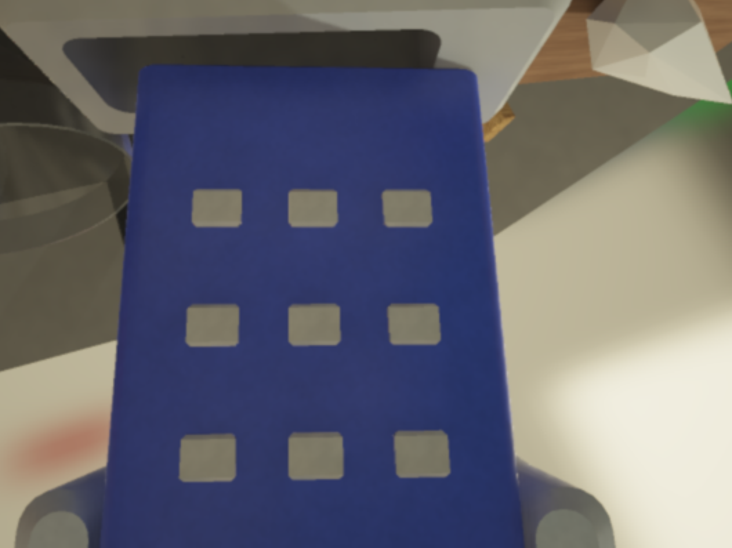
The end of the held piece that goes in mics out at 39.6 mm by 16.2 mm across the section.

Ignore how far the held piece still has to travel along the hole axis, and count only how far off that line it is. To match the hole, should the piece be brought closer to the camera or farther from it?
Closer
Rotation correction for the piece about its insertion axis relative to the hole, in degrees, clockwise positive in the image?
-4.4
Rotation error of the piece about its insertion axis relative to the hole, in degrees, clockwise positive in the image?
+4.4
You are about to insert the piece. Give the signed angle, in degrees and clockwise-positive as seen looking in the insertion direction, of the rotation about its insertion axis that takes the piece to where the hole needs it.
-4.4°
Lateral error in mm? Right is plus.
6.2 mm
